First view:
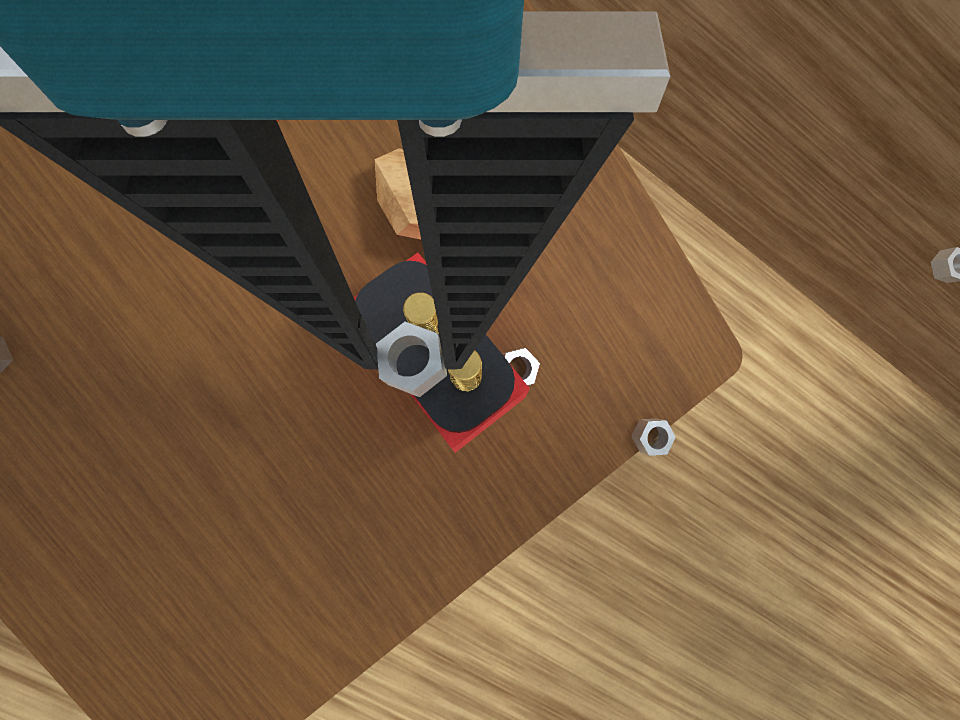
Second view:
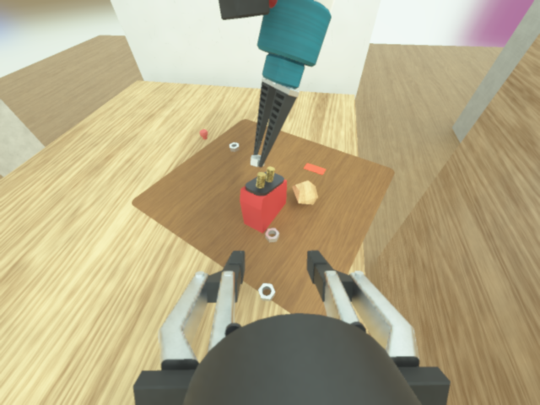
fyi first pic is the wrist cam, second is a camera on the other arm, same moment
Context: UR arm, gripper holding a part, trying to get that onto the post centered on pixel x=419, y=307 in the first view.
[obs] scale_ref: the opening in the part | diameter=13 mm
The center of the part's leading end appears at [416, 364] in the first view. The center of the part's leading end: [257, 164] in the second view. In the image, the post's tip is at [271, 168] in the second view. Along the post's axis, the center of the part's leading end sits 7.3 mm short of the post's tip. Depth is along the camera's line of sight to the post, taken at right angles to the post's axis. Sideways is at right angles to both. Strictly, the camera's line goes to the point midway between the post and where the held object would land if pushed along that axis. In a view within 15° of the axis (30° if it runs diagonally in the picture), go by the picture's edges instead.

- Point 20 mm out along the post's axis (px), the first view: [411, 284]
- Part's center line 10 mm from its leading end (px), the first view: [408, 356]
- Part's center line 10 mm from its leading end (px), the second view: [258, 157]
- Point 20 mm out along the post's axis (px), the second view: [273, 155]
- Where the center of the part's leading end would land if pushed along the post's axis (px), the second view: [256, 168]
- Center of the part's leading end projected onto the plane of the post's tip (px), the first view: [418, 369]
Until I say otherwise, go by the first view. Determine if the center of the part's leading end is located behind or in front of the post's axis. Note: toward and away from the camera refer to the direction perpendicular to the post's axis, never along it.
In front
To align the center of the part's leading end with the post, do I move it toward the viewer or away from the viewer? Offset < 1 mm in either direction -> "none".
Away
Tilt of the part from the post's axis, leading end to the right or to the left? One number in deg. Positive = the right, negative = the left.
+5
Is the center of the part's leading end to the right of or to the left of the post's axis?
Left
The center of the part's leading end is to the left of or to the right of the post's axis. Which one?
Left
